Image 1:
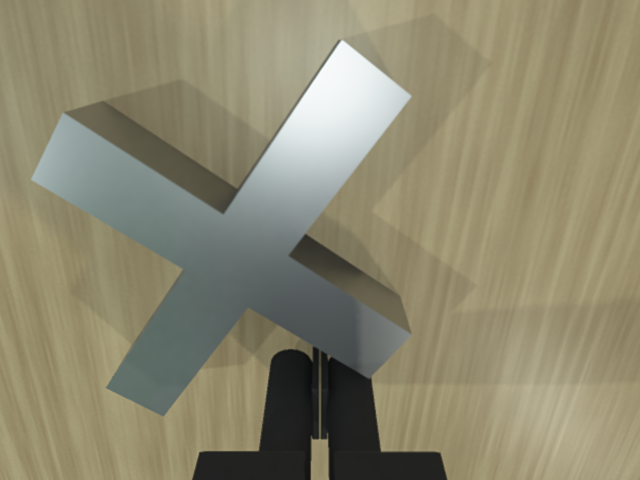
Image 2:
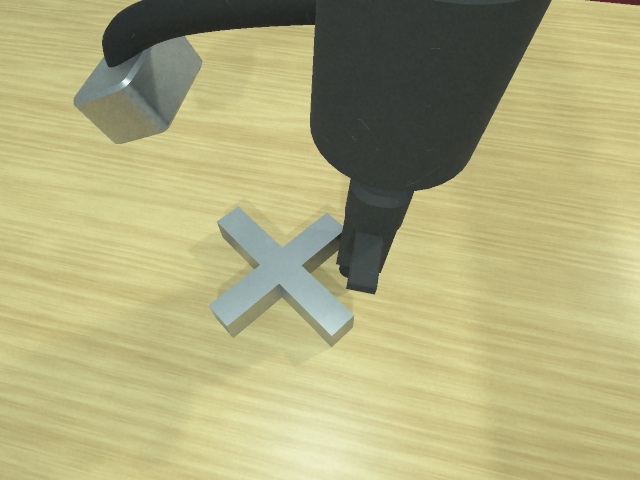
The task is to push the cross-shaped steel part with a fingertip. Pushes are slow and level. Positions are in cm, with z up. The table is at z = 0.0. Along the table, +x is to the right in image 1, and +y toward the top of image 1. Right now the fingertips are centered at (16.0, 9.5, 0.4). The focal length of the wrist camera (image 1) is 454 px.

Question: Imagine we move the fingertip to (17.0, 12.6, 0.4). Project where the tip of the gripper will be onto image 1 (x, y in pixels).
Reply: (359, 274)

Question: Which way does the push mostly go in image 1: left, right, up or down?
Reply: up

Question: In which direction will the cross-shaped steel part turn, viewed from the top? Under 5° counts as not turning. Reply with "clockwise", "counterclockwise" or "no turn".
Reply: counterclockwise
